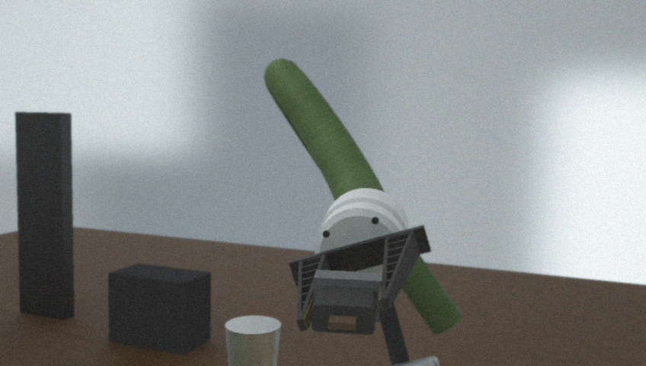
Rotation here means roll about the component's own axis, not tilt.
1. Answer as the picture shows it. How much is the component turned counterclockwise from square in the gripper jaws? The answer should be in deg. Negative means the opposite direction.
-18.5
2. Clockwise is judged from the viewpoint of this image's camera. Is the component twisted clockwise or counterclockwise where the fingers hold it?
clockwise
